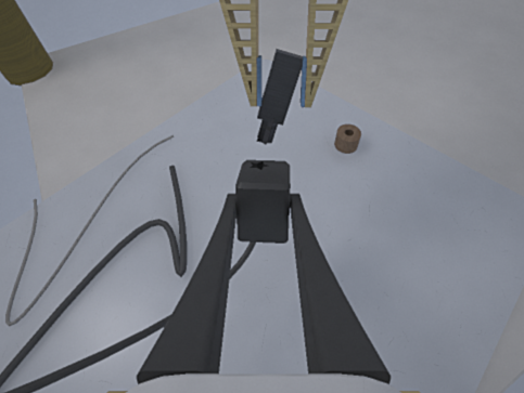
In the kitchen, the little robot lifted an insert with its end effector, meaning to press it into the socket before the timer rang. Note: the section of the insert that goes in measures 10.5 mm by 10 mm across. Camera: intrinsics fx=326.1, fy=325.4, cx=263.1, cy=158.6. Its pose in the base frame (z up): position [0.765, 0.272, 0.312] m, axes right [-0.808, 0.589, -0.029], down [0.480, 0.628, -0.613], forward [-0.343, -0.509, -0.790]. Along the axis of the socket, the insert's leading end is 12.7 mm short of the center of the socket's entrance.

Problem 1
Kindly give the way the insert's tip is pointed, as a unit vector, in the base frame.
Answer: [0.46, 0.13, -0.88]

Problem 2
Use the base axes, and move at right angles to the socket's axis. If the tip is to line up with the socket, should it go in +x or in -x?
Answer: +x

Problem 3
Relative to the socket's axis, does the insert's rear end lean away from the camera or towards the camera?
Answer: towards

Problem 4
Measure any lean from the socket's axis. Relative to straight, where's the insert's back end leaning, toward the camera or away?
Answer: It's leaning toward the camera.

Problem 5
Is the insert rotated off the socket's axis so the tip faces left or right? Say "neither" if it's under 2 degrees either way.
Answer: left

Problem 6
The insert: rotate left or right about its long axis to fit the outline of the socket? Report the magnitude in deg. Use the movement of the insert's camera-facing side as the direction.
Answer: Hard to tell from this view: probably between 17 degrees left and 13 degrees right. I'd look again from closer, or from another side.

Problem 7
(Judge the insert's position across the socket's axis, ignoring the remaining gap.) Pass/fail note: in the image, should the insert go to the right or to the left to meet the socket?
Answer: To the left

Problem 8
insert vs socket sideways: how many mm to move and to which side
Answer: 3 mm, left

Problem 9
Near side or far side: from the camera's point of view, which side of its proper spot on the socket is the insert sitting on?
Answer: Far side

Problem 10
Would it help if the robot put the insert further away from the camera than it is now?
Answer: No

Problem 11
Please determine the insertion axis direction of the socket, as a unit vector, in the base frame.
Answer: [0.30, 0.37, -0.88]
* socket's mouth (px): (258, 165)
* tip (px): (263, 141)
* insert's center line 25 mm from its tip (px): (274, 104)
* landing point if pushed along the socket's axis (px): (263, 159)
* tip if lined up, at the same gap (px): (258, 146)
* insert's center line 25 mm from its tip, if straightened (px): (263, 101)
